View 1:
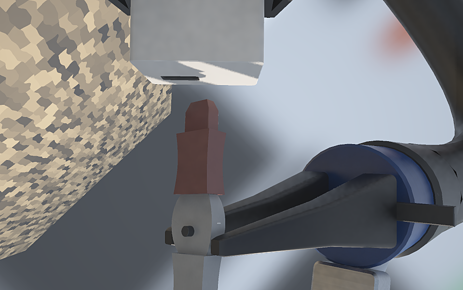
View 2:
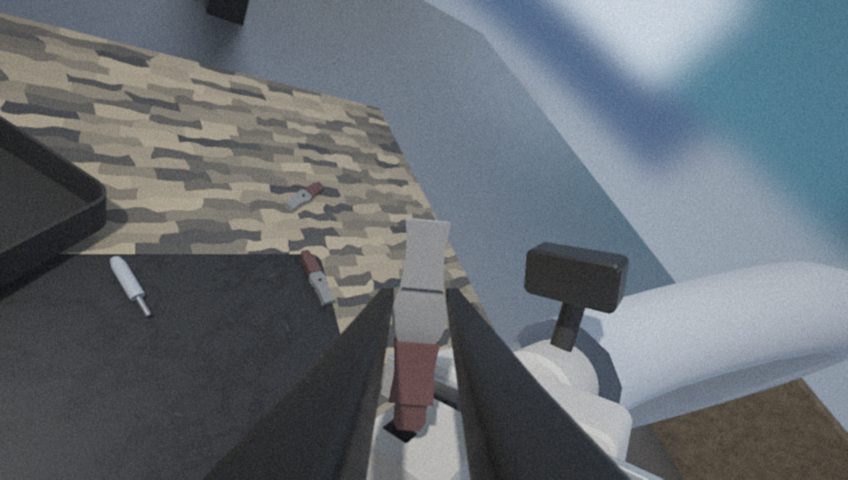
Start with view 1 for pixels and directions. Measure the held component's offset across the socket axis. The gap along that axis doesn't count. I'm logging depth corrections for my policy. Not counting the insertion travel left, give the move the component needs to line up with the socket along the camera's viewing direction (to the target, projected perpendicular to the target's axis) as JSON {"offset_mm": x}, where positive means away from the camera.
{"offset_mm": -2.2}
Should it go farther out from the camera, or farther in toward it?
Farther in toward the camera, 2.2 mm.
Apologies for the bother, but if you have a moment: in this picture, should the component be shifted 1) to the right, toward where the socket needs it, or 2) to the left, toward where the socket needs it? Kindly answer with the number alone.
2
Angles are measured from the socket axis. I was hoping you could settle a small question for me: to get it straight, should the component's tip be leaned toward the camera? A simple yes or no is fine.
Yes
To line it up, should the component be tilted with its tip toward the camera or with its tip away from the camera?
Tilt it 8° with its tip toward the camera.
